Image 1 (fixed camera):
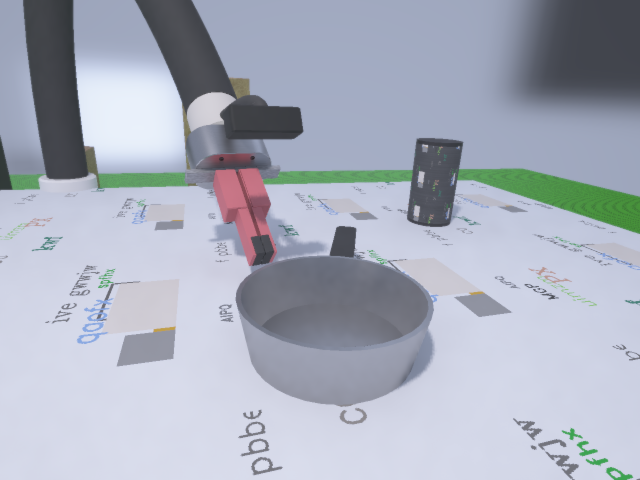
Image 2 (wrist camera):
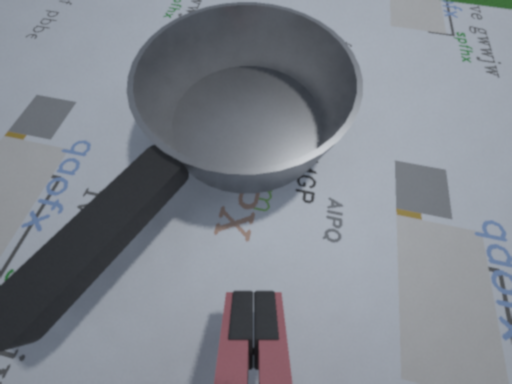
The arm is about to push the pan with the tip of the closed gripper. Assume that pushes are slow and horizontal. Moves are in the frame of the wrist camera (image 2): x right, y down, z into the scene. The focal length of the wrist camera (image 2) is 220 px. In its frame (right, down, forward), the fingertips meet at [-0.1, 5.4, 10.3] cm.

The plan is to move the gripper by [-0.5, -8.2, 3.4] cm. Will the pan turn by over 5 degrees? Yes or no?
No
